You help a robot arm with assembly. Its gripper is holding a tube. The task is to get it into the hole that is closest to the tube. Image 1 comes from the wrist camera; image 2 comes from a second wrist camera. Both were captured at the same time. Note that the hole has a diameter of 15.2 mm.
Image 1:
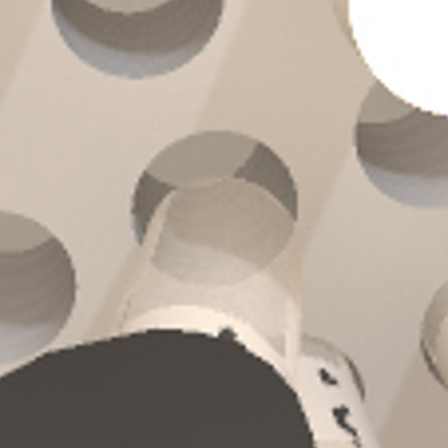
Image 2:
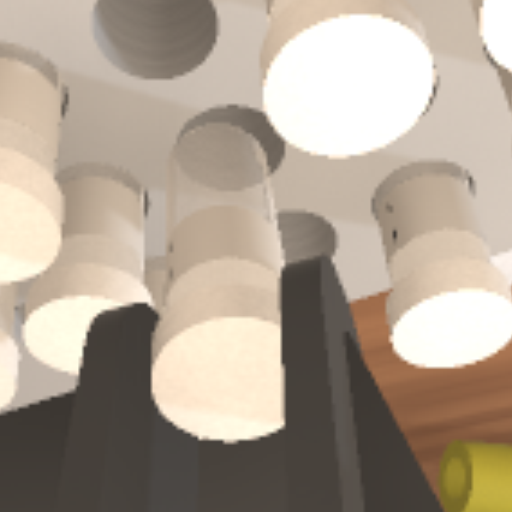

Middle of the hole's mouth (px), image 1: (215, 209)
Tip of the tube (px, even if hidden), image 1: (224, 244)
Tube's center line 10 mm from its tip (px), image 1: (212, 306)
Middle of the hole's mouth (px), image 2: (230, 150)
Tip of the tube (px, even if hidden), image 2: (216, 167)
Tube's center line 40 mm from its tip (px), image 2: (231, 355)
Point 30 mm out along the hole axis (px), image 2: (241, 319)
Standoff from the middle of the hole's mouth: 2.6 mm
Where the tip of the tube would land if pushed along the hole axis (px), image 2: (216, 154)
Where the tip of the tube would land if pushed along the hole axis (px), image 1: (220, 230)
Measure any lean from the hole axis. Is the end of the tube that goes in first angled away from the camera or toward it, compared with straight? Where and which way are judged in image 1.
away
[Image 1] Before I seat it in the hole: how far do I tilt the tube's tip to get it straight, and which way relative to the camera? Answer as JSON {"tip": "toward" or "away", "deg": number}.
{"tip": "toward", "deg": 5}
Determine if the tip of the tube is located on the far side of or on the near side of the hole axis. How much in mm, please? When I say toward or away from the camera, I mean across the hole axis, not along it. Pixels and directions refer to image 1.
Far side, 2.1 mm
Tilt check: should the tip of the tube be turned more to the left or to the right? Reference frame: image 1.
left
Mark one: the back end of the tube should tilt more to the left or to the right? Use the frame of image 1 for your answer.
right
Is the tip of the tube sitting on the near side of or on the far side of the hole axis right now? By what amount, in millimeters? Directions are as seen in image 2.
Far side, 0.7 mm
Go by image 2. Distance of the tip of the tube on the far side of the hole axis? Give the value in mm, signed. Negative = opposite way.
0.7
